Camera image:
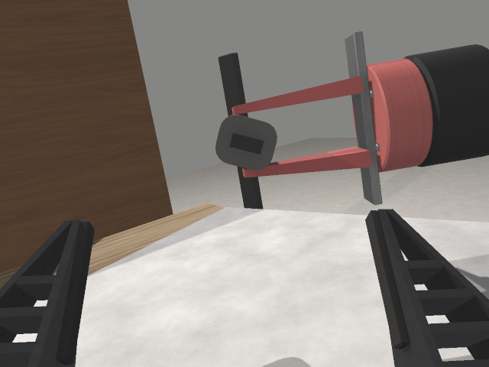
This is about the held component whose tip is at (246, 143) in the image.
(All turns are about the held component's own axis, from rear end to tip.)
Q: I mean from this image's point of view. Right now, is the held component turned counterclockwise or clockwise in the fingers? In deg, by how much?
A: 24° clockwise
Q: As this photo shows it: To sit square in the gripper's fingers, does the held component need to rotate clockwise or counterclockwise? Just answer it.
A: Counterclockwise
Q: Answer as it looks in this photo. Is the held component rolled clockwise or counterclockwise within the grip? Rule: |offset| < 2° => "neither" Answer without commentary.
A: Clockwise
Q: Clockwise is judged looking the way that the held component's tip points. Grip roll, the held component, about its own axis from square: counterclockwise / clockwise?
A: Counterclockwise
